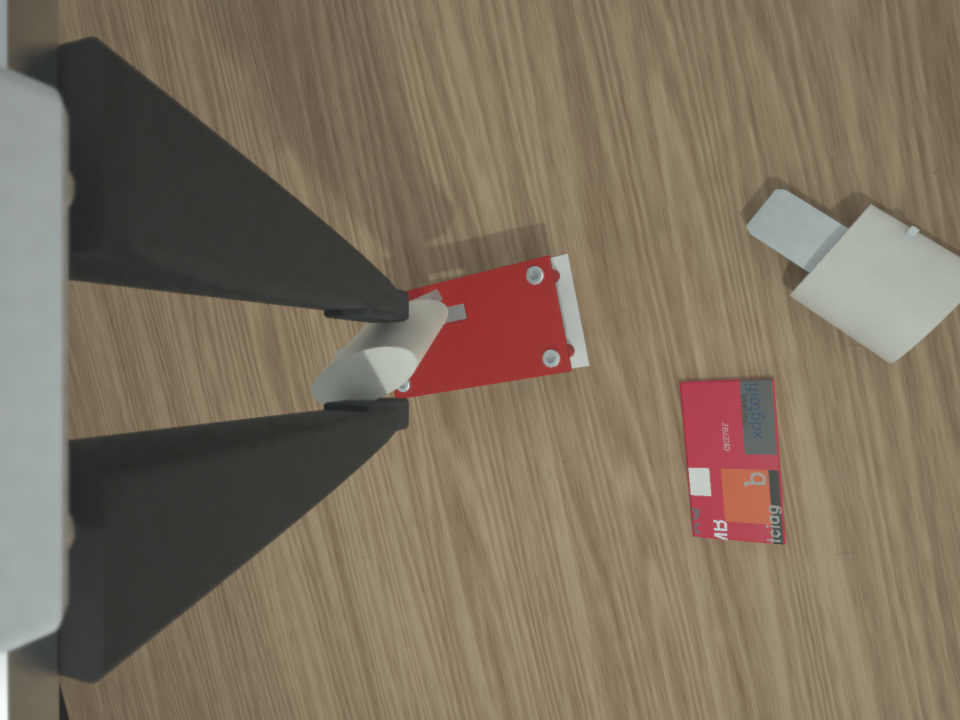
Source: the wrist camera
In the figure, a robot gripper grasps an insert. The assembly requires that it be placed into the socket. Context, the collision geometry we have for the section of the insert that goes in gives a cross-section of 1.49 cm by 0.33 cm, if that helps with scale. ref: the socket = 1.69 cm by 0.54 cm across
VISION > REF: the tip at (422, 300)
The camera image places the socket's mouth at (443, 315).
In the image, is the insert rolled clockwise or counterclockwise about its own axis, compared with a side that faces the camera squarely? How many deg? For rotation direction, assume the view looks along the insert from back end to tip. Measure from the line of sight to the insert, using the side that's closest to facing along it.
Clockwise, 26 deg
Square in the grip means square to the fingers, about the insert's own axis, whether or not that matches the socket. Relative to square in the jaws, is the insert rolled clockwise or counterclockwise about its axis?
Counterclockwise
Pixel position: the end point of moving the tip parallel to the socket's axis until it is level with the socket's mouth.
(444, 298)
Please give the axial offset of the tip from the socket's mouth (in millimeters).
16.2 mm
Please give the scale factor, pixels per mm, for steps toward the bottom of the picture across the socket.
2.8
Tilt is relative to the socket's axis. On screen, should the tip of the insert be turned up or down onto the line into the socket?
down
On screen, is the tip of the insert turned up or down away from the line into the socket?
up
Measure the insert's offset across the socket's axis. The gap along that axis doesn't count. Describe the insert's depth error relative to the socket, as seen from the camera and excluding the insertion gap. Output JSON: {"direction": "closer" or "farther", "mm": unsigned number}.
{"direction": "closer", "mm": 1.1}
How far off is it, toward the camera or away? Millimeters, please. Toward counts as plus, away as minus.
+1.1 mm
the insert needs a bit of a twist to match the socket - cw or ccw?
cw
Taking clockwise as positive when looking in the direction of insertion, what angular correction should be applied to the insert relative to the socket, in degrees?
9°
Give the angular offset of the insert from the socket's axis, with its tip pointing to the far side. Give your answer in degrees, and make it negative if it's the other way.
10
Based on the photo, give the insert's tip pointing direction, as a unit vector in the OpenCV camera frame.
[0.18, -0.44, 0.88]
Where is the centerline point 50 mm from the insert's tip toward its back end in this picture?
(368, 369)
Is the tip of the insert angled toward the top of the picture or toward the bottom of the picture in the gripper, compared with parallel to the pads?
Up
